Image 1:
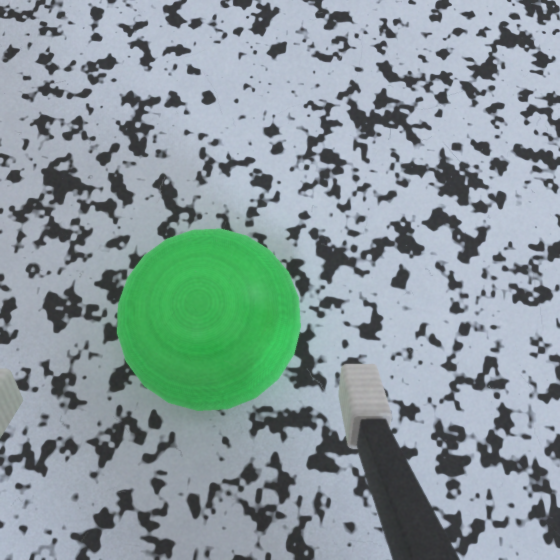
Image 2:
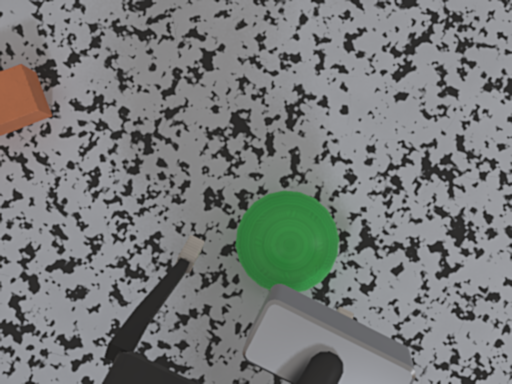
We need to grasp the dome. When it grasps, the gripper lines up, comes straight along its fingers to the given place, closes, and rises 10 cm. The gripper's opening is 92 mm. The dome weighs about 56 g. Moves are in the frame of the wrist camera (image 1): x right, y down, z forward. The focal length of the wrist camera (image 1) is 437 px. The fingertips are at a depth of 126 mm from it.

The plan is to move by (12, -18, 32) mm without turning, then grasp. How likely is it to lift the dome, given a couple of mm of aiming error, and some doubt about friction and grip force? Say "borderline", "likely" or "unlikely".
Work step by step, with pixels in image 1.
Open fingertips: (106, 314) and (361, 311)
Their height above the table: 17 mm
Way in: clear.
The fingers overlap it by 23 mm from their tips.
Width at the pads: 63 mm
Once gripped, the pads press on it about 25° from head-on.
Weight: about 56 g
Center of mass: (207, 313)
The pads can hold that.
Answer: likely
